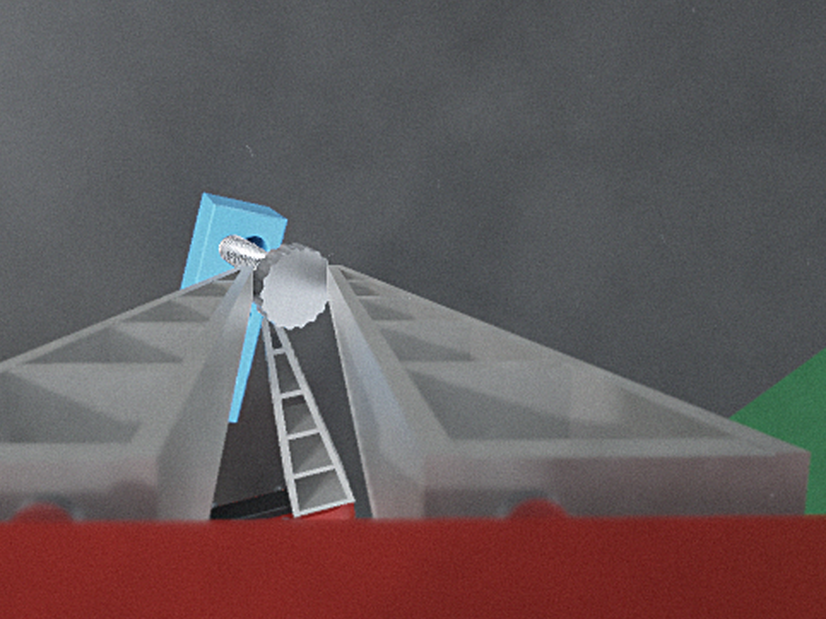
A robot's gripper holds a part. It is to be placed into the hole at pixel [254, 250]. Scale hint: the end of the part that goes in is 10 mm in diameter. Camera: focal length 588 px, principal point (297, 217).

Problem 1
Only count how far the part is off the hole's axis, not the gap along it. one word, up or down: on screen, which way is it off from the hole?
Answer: up
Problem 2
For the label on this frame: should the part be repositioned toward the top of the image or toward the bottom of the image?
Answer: Bottom
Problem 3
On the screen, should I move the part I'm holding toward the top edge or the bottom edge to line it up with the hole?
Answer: bottom
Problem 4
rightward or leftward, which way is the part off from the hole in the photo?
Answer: leftward
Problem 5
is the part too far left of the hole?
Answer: yes
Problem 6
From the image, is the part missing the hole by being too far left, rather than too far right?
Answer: Yes
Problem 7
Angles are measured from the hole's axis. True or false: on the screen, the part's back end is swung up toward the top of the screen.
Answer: False
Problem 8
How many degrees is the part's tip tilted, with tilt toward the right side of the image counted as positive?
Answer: -15°
